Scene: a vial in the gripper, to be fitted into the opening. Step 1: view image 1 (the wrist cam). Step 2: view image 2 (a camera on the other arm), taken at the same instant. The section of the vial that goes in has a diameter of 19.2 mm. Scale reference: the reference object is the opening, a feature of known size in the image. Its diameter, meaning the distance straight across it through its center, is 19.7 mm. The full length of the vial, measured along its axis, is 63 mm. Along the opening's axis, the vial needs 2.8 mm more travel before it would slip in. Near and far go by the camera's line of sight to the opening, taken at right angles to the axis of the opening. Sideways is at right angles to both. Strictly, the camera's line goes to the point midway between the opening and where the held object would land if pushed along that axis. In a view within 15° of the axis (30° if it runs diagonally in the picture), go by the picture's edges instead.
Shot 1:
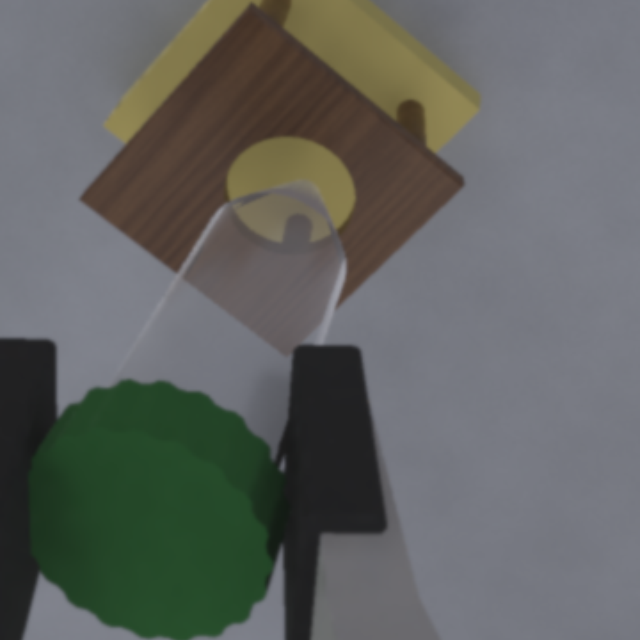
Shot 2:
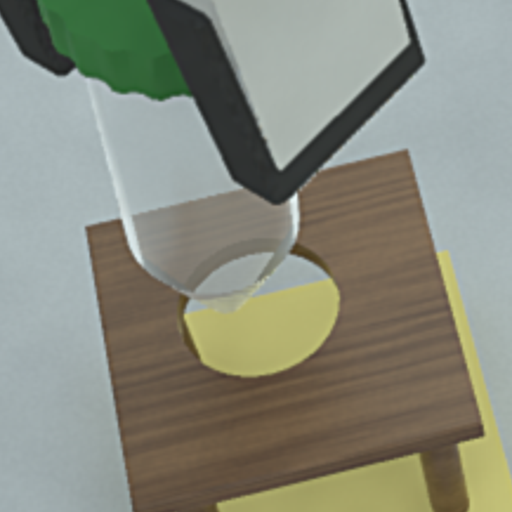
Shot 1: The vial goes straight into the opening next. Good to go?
No. Tilt the vial's rear end 8° right and 2° toward the camera, pivoting on its tip. Move the vial 2 mm left and 3 mm away from the camera. Then slide it straight in.

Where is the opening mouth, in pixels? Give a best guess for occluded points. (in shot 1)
[289, 197]

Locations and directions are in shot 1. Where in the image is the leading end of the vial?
[304, 194]

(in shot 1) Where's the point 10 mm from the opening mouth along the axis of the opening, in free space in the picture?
[281, 231]

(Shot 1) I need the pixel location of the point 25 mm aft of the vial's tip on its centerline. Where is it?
[257, 293]

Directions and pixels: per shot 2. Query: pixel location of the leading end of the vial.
[226, 295]

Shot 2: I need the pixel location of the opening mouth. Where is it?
[257, 305]

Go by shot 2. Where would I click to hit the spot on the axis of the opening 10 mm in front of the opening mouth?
[241, 258]

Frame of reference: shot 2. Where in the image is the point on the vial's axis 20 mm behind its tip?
[209, 204]

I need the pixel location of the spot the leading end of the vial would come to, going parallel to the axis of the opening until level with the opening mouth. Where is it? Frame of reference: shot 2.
[230, 308]

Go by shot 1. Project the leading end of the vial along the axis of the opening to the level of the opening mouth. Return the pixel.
[305, 184]

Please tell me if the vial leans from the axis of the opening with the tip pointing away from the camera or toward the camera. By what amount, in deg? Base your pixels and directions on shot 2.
6° away

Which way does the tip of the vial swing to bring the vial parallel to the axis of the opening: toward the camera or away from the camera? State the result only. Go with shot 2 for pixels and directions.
Toward
